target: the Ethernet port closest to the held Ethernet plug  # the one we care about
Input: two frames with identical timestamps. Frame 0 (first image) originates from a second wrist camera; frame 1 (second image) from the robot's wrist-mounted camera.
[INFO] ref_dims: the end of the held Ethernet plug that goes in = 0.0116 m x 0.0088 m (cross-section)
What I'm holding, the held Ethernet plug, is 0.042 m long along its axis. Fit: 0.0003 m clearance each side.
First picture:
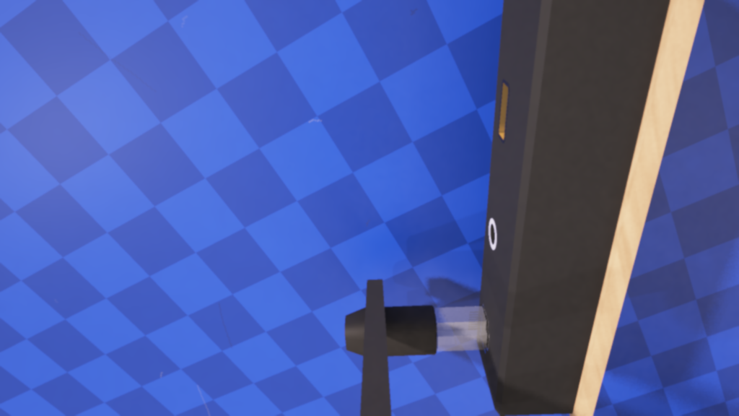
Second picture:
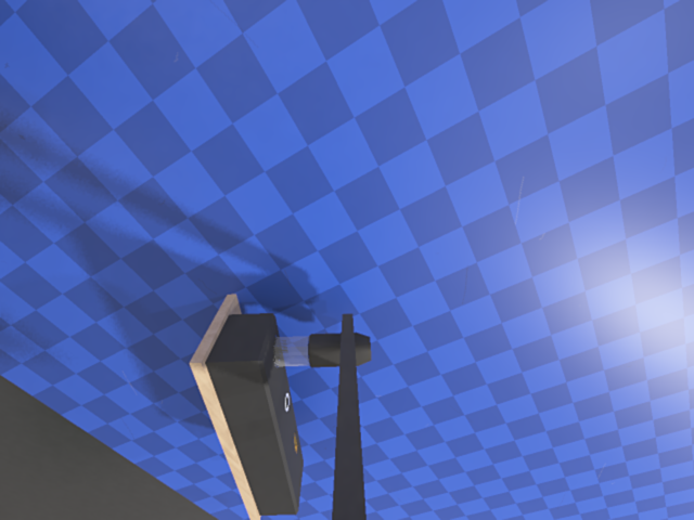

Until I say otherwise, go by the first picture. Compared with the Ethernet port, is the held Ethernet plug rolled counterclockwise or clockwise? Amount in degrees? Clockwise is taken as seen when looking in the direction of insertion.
0°
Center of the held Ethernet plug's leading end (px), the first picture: (483, 327)
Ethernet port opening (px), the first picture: (484, 328)
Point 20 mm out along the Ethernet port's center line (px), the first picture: (418, 330)
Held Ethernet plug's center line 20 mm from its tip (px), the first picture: (418, 330)
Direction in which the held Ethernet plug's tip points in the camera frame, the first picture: [1.00, -0.04, -0.03]
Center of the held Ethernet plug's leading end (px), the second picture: (277, 351)
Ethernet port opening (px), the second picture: (276, 351)
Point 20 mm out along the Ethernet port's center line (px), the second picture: (320, 350)
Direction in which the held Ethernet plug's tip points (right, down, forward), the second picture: [-1.00, 0.04, 0.03]
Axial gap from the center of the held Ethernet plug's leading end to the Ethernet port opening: 0.1 mm
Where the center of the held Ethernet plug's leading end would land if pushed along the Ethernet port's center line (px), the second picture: (276, 351)
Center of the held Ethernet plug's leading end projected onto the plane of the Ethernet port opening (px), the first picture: (484, 327)
